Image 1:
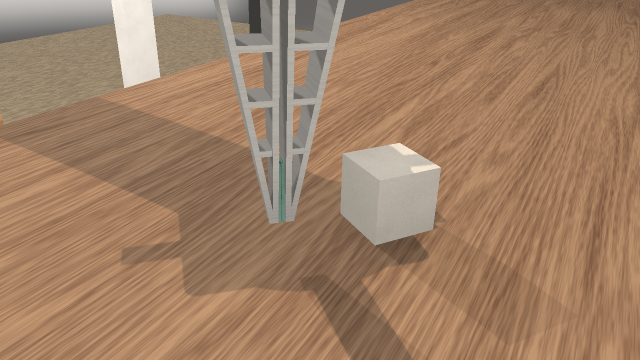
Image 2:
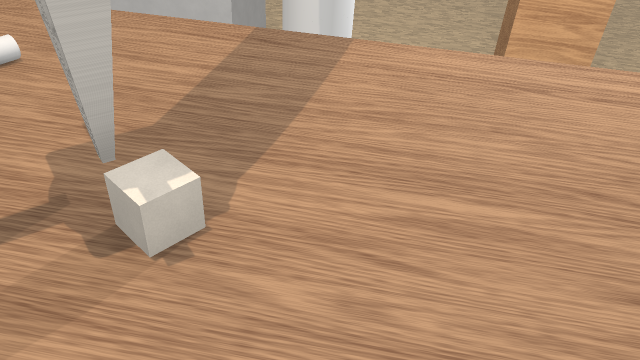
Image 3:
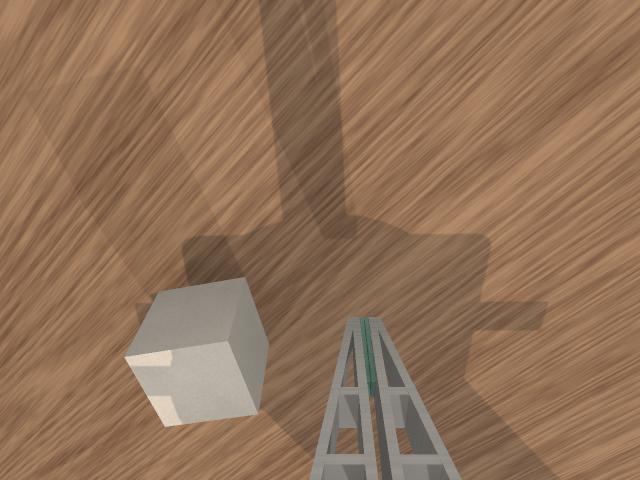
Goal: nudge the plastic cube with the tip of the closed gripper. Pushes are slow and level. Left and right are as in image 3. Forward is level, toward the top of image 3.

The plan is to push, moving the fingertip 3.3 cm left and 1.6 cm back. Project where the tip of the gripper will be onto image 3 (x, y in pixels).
(252, 364)

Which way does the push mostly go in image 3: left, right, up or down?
left

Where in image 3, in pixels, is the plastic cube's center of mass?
(206, 349)

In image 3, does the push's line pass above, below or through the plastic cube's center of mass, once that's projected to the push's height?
Below it

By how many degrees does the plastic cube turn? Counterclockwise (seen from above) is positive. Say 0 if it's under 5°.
-22

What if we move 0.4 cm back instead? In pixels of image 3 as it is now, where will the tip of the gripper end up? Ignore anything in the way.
(362, 334)

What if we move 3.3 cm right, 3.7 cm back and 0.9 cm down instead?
(453, 390)
